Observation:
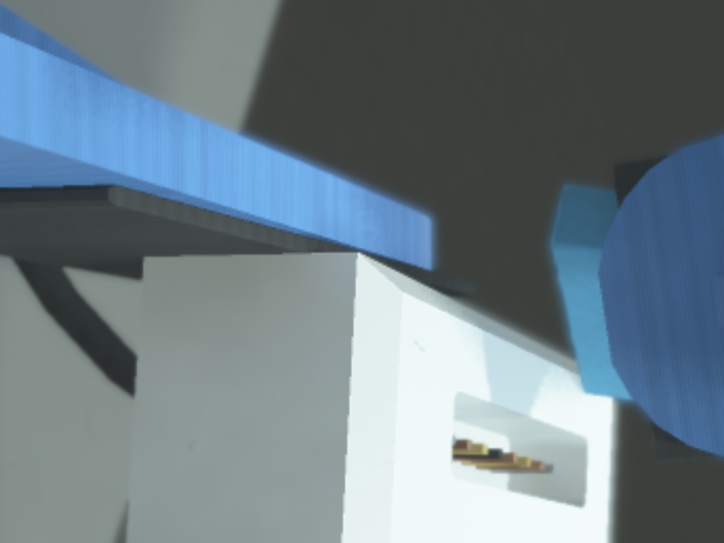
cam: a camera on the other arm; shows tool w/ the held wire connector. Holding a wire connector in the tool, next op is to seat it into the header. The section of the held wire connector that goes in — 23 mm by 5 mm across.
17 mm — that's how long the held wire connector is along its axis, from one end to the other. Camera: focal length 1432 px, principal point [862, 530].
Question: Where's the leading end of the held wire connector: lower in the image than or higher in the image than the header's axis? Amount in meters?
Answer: higher, 0.0114 m
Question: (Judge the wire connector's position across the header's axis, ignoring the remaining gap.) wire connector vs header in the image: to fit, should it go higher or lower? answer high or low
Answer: low
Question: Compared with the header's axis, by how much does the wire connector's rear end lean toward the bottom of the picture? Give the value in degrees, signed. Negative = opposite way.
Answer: +8
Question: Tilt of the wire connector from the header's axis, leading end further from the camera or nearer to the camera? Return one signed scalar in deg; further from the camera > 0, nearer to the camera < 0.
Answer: -12
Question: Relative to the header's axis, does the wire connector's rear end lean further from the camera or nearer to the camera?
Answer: further
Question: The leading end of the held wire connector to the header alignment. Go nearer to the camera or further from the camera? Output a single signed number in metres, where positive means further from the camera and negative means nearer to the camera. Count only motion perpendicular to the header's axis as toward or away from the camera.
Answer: -0.0021
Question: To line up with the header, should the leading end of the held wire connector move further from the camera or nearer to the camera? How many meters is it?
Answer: nearer, 0.0021 m
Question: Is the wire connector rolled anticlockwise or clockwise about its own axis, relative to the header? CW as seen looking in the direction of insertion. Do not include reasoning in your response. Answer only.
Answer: clockwise
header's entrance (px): [527, 455]
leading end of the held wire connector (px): [573, 298]
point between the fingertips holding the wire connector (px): [708, 310]
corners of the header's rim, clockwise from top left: [454, 388], [588, 438], [585, 509], [450, 477]
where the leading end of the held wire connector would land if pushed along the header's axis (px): [534, 298]
